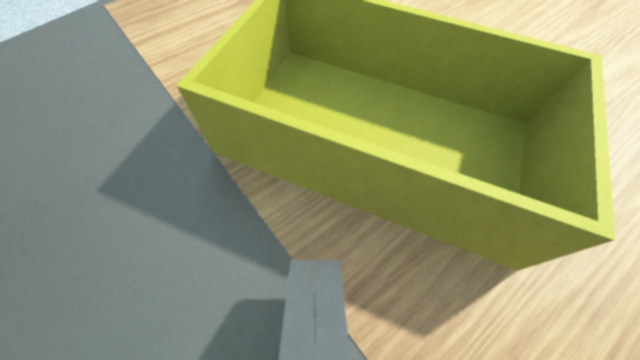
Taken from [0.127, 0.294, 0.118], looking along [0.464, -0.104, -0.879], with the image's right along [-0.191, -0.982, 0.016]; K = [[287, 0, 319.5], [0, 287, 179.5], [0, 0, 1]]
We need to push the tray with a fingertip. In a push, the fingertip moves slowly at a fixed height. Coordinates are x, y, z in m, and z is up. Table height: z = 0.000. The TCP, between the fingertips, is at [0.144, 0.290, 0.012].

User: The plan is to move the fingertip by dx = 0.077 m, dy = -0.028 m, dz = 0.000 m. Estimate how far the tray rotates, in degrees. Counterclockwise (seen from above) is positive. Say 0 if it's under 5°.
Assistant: -23
